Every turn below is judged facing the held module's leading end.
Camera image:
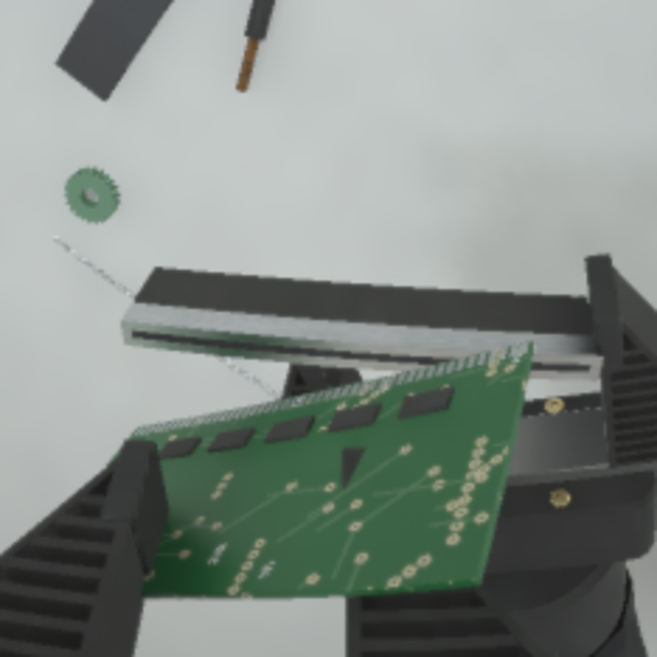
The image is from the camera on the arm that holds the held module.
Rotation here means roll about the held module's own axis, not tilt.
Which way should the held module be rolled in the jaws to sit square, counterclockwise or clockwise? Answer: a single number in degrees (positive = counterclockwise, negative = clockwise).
28
